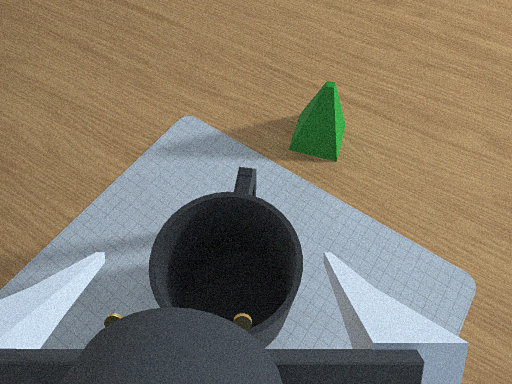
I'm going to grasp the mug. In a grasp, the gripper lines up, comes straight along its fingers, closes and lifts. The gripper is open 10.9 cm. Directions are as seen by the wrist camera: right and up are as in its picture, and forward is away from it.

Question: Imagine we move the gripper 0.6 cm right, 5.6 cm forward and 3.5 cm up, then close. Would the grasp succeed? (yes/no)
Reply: no

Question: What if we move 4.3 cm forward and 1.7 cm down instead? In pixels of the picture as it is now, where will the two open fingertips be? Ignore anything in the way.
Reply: (134, 271) and (310, 272)

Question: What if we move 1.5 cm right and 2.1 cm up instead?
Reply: (134, 214) and (353, 214)

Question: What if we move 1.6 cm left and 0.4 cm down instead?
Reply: (73, 263) and (292, 263)

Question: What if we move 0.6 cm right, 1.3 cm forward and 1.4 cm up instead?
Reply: (125, 224) and (329, 225)
